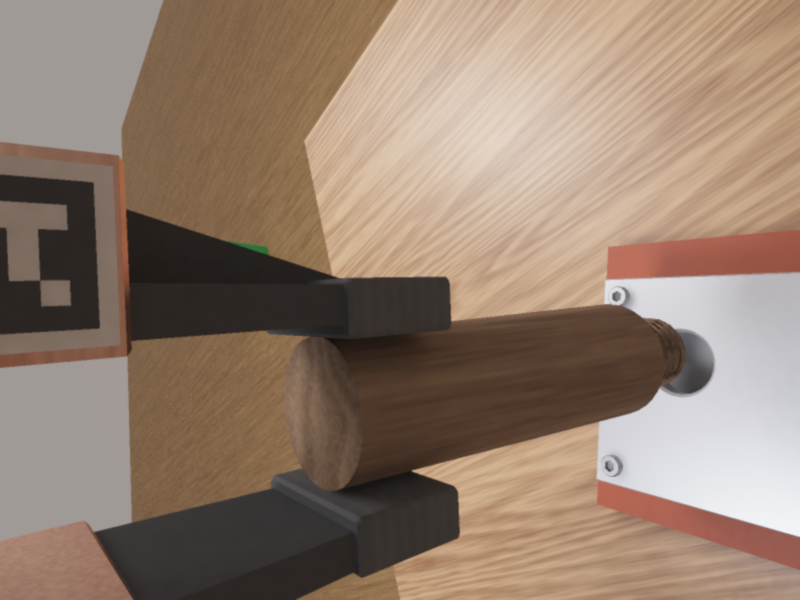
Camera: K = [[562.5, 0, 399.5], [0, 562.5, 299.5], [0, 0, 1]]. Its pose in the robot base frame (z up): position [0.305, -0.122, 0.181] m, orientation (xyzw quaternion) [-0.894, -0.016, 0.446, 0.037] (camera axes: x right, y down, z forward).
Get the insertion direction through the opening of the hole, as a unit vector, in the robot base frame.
[0.00, 0.00, -1.00]
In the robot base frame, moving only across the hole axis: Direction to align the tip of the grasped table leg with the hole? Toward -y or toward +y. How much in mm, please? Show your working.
Move toward the bottom of the picture ≈ 2.5 mm, along [0.04, -1.00, 0.00]
Move away from the viewer ≈ 8.2 mm, along [-1.00, -0.04, 0.00]
y: 2.5 × -1.0 + 8.2 × -0.04 = -2.8 mm
Answer: 2.8 mm -y
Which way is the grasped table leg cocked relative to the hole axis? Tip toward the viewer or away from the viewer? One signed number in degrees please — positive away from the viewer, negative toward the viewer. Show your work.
Tip at (651, 351)
50 mm back along its center line: (504, 378)
If it were straight, that would be at (500, 344)
The difference has a component of 4.2 px toward the viewer
At about 4.34 px/mm, that's 4.2 / 4.34 = 1.0 mm
Its tail end leans asin(1.0 / 50) = 1° that way, so its tip points away from the viewer
Answer: 1
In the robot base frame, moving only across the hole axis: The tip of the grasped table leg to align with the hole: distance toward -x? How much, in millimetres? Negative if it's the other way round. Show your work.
Move toward the bottom of the picture ≈ 2.5 mm, along [0.04, -1.00, 0.00]
Move away from the viewer ≈ 8.2 mm, along [-1.00, -0.04, 0.00]
x: 2.5 × 0.04 + 8.2 × -1.0 = -8.1 mm
Answer: 8.1
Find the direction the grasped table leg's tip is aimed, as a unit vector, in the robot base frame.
[-0.02, 0.12, -0.99]
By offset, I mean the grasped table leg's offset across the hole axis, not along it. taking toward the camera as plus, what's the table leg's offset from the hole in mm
+8.2 mm
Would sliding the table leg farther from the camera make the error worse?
No
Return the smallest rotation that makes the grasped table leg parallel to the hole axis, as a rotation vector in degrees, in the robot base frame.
[-7, -1, 0]
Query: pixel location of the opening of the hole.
(679, 362)
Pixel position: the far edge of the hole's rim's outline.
(649, 361)
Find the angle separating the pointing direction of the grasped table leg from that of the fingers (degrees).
0
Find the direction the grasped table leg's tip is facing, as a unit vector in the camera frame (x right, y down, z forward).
[0.78, -0.04, 0.62]
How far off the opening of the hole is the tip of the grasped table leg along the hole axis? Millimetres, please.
29.0 mm
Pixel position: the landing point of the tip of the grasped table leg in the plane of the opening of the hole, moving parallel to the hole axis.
(711, 354)
